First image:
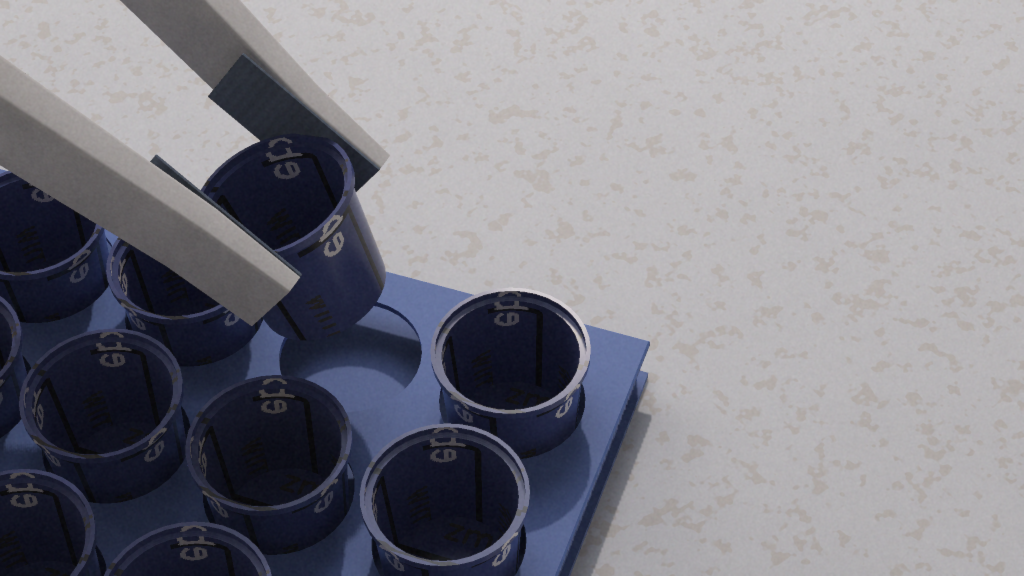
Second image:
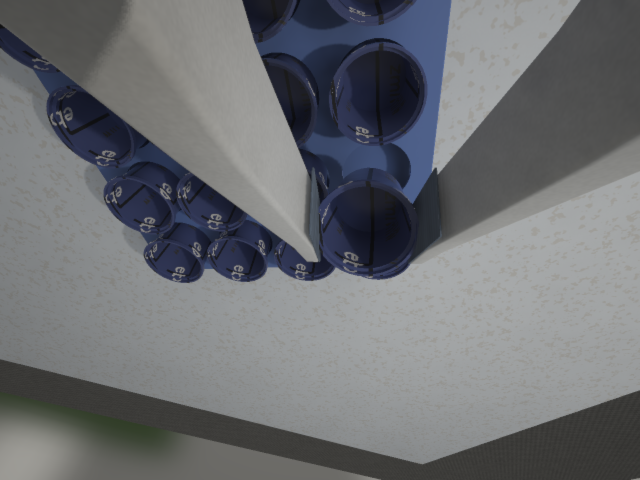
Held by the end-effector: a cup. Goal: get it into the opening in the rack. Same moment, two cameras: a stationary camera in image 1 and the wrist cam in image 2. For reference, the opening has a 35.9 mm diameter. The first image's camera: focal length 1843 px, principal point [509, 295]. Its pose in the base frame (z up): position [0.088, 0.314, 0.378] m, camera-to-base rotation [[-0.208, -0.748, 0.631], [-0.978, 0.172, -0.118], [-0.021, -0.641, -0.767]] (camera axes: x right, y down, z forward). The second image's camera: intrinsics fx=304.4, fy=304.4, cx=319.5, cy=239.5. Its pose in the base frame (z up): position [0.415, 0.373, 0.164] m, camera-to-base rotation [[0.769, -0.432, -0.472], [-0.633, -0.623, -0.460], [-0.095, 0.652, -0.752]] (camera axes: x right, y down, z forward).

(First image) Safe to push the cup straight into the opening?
No. Swing the cup's back end 14 degrees right and 4 degrees toward the camera, pivoting on its leading end. Shift the cup 4.2 mm right and 3.0 mm away from the camera. Then slide it straight in.
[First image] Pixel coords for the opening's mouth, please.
[350, 354]
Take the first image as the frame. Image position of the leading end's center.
[323, 288]
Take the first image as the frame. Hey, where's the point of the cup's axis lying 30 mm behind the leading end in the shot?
[277, 203]
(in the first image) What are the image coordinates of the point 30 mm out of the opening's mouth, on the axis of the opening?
[339, 276]
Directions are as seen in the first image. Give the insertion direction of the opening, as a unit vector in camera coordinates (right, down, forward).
[0.02, 0.64, 0.77]
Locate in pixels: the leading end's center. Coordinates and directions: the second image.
[368, 201]
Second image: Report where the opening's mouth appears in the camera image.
[376, 173]
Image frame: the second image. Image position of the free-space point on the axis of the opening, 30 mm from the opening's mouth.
[379, 205]
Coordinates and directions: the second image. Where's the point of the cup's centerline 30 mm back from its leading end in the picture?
[365, 228]
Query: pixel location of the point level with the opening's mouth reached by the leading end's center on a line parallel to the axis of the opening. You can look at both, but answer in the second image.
[367, 170]
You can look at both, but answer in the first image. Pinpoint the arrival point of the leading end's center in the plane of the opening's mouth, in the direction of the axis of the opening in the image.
[335, 366]
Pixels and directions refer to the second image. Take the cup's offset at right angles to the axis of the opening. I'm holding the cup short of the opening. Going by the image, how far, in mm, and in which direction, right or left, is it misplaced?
4.6 mm, left
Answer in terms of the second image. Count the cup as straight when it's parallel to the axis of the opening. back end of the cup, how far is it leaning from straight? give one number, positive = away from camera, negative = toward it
-15°
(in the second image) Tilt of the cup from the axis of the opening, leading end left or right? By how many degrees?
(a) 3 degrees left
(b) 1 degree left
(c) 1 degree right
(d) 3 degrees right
d
